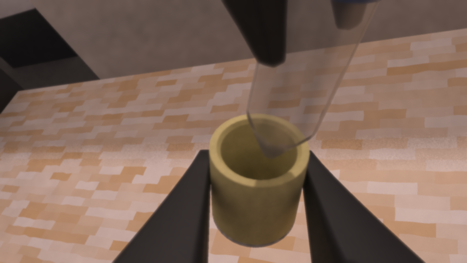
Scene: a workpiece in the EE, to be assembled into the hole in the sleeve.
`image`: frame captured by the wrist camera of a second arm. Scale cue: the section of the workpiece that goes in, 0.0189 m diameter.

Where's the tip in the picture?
[270, 151]
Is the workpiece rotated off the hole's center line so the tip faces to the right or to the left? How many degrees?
left, 7.0°
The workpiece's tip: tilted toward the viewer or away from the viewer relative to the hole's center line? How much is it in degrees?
away, 7.6°
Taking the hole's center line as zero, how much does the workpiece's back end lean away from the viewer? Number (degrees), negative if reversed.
-7.6
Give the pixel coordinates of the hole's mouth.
[259, 147]
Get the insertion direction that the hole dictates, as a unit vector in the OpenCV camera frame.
[-0.01, 0.71, 0.70]
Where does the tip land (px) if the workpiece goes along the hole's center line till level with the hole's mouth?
[270, 154]
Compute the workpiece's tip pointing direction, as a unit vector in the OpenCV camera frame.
[-0.11, 0.59, 0.80]
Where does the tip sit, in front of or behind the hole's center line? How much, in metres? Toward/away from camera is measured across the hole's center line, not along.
in front, 0.0024 m
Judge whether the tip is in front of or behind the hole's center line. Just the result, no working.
in front
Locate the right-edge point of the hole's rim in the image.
[298, 151]
